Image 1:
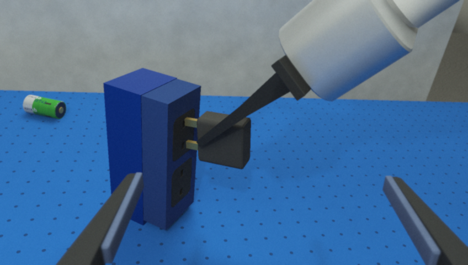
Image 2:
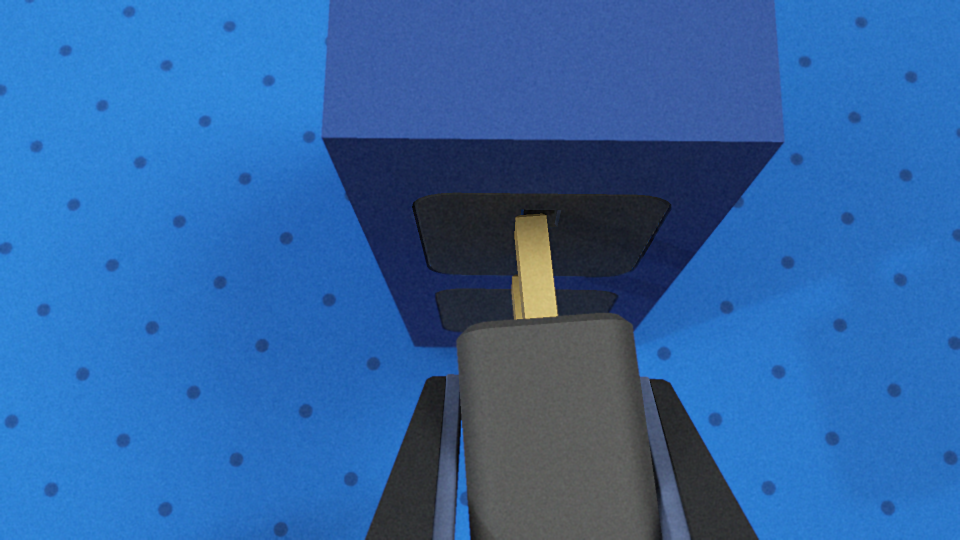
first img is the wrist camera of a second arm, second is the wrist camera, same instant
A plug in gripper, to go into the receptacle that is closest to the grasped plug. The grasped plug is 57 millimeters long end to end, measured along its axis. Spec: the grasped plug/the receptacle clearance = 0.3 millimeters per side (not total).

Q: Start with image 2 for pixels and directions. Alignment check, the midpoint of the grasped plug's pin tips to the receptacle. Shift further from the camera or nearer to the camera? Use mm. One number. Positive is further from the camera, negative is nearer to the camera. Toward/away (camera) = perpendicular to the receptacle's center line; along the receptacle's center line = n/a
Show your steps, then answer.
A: Image 2: tip at [526, 253], receptacle at [535, 241]
Image 1: tip at [186, 132], receptacle at [183, 134]
Let g be the gap along the axis, d the offset away from image 2's camera, and s the offset to the right in image 2
s ≈ -1.3 mm
In image 2 it looks 1.7 mm out along the axis: 0.96 g + 0.28 d = 1.7
In image 1 it looks -2.4 mm across the axis (down is positive): 0.81 d - 0.59 s = -2.4
Solving: g = 2.9 mm, d = -3.9 mm
=> 3.9
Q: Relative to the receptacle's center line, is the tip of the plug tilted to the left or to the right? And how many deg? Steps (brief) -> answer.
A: Tip at [526, 253]
30 mm back along its center line: [547, 463]
If it were straight, that would be at [526, 466]
The difference has a component of 21.4 px to the right
At about 7.48 px/mm, that's 21.4 / 7.48 = 2.9 mm
Its tail end leans asin(2.9 / 30) = 6° that way, so its tip points to the left
=> 6° left
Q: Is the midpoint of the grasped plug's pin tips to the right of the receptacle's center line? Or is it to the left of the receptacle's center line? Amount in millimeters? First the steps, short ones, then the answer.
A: Tip at [526, 253], receptacle at [535, 241]
Gap along the axis ≈ 3.0 mm
Pushed straight in, it lands at [526, 233]
Its miss has a component of 9.0 px to the left
Scale that way ≈ 6.84 px/mm
Offset = 9.0 / 6.84 = 1.3 mm
=> 1.3 mm left
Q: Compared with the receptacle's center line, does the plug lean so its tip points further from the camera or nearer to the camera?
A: Further
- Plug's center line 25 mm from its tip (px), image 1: [212, 137]
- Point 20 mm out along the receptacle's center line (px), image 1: [203, 141]
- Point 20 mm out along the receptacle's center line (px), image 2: [535, 375]
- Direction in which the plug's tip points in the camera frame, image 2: [-0.08, -0.93, 0.35]
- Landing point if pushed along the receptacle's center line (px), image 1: [183, 131]
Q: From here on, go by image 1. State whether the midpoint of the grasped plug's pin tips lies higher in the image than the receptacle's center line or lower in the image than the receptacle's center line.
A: Higher
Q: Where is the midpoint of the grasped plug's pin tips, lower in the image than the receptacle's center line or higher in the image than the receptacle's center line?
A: Higher
